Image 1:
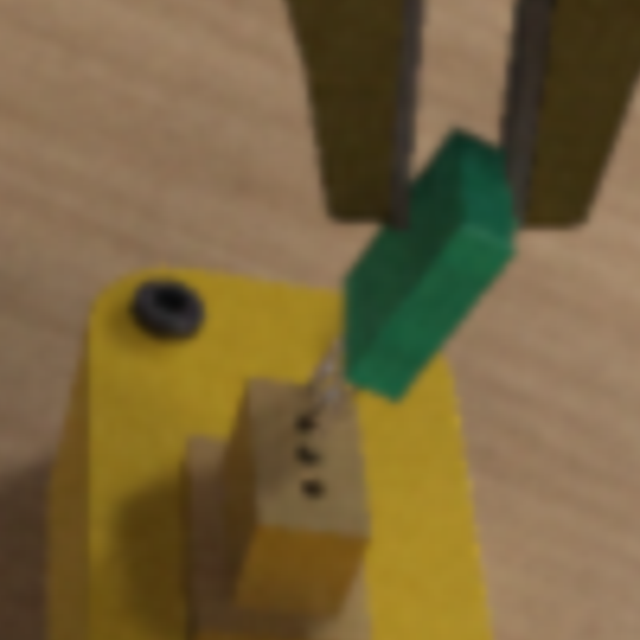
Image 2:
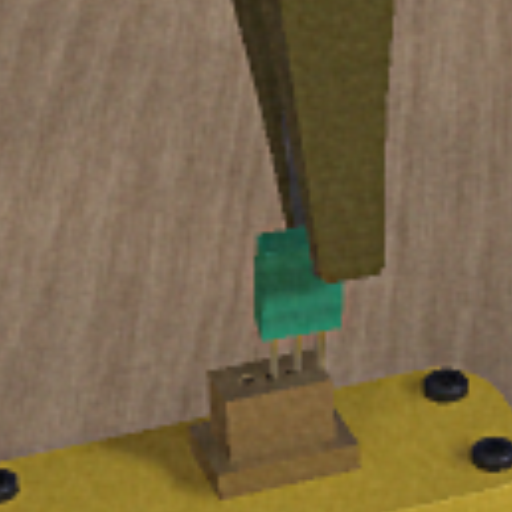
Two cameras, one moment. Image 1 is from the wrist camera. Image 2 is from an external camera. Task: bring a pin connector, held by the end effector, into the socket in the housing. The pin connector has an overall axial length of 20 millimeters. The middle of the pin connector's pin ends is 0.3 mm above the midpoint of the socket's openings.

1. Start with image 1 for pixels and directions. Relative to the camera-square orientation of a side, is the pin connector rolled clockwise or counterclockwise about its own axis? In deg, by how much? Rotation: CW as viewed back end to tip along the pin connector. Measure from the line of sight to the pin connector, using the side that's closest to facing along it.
25.1° counterclockwise

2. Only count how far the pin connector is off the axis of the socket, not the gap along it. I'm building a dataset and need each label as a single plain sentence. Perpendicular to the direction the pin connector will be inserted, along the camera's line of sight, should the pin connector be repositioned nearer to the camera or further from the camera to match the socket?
It should be repositioned nearer to the camera.

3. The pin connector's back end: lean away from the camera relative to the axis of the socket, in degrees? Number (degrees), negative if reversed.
3.8

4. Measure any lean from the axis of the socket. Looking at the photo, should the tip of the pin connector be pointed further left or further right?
It should be pointed further right.

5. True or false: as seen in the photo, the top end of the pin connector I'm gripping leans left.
False

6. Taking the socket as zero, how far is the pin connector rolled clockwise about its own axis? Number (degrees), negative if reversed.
3.9

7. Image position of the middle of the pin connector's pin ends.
(312, 416)

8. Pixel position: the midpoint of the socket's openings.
(309, 454)

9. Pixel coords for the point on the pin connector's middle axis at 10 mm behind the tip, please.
(397, 304)

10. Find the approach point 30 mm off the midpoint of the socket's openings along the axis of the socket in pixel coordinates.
(462, 32)

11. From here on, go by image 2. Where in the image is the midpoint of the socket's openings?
(269, 375)

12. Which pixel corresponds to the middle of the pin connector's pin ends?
(296, 369)

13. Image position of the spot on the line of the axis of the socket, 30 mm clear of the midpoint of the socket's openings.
(254, 129)

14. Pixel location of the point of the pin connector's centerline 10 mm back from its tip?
(298, 302)

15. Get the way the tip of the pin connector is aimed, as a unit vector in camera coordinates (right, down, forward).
[-0.04, 0.69, 0.72]

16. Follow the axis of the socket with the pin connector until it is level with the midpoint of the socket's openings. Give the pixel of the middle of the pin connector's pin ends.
(296, 371)

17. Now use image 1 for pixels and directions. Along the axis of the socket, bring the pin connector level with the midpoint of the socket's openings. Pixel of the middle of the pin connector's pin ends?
(311, 419)

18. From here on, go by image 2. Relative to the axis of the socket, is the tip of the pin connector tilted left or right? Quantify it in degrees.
3.4° left

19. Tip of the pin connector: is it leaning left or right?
Left.
